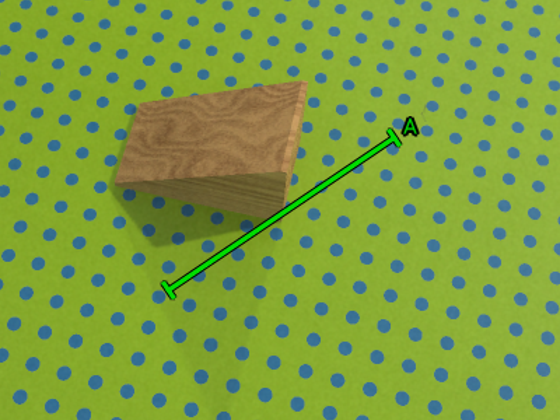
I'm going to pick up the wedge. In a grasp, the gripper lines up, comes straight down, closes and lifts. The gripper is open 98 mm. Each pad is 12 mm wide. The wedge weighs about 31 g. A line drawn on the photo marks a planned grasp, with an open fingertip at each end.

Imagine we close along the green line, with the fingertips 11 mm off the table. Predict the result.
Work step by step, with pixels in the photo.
Open fingertips: [168, 290] and [394, 137]
Way in: clear.
The fingers overlap it by 34 mm from their tips.
They meet a corner or a slope.
That's too steep for friction to hold.
Answer: It slips out as the fingers close.
